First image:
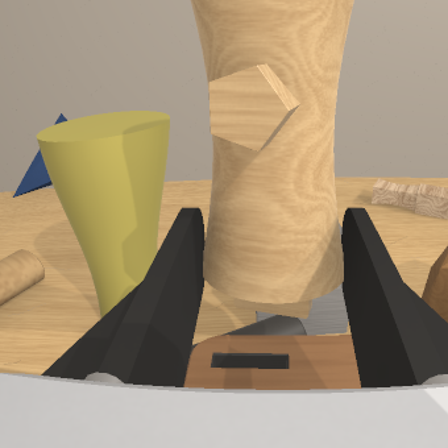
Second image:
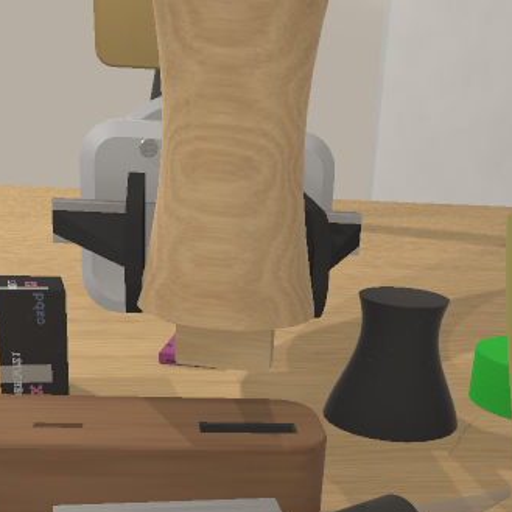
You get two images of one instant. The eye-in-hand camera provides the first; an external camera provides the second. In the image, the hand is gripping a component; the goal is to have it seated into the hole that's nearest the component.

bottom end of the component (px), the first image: x=272, y=308
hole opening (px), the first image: x=250, y=360
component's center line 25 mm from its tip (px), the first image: x=273, y=225
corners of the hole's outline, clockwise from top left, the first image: x=214, y=353, x=287, y=354, x=287, y=367, x=212, y=366
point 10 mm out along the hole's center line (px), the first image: x=249, y=334
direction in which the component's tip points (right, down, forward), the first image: [0.01, 0.90, 0.43]
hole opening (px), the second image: x=248, y=427
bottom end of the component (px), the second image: x=223, y=365
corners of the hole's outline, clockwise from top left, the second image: x=201, y=422, x=292, y=424, x=295, y=432, x=202, y=431
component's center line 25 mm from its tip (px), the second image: x=228, y=251
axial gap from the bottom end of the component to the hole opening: 16.1 mm
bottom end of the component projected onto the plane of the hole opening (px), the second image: x=221, y=433
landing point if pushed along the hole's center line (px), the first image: x=272, y=352
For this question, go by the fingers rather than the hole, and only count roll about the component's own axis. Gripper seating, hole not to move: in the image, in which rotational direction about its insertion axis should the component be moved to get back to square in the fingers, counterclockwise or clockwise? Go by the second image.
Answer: Counterclockwise
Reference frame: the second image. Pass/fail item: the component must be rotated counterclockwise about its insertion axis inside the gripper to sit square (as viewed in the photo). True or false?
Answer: True
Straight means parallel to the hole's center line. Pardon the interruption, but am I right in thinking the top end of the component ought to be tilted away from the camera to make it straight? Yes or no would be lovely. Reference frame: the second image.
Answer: Yes
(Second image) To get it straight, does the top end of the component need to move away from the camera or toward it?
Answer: Away
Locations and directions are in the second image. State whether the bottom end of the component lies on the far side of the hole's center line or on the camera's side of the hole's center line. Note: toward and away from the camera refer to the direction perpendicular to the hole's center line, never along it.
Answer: camera's side
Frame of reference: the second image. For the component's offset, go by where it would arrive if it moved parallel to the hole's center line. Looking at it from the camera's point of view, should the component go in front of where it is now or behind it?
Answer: behind
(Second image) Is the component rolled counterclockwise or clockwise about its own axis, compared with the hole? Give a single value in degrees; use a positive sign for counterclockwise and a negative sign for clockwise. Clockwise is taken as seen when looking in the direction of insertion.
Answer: -15
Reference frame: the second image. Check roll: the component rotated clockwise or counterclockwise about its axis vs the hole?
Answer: clockwise
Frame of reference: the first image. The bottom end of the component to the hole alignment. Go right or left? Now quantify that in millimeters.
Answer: 6.7 mm left
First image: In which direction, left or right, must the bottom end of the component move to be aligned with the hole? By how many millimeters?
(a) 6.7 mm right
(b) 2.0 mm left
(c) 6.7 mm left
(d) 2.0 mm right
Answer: c
